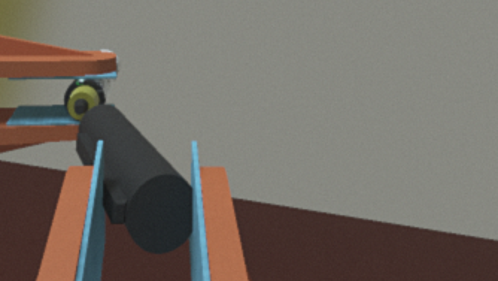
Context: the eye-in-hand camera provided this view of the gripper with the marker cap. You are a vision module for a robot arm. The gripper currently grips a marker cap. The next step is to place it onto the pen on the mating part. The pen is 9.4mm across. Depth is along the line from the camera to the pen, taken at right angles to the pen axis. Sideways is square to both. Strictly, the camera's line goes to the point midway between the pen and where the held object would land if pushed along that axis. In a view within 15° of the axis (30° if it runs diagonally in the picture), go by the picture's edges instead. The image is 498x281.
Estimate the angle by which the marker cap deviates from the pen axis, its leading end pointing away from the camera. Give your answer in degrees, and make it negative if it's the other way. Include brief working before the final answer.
Leading end at (102, 128)
50 mm back along its center line: (152, 198)
If it were straight, that would be at (74, 204)
The difference has a component of 35.2 px toward the camera
At about 5.5 px/mm, that's 35.2 / 5.5 = 6.4 mm
Its rear end leans asin(6.4 / 50) = 7° that way, so its leading end points away from the camera
=> +7
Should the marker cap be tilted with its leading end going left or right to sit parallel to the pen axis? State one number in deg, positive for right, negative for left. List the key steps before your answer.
Leading end at (102, 128)
50 mm back along its center line: (152, 198)
If it were straight, that would be at (74, 204)
The difference has a component of 68.9 px right
At about 5.3 px/mm, that's 68.9 / 5.3 = 13.0 mm
Its rear end leans asin(13.0 / 50) = 15° that way, so its leading end points left
=> +15
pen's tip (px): (79, 109)
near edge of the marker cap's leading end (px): (112, 105)
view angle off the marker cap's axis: 19 degrees
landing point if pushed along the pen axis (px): (106, 117)
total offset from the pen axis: 8.5 mm
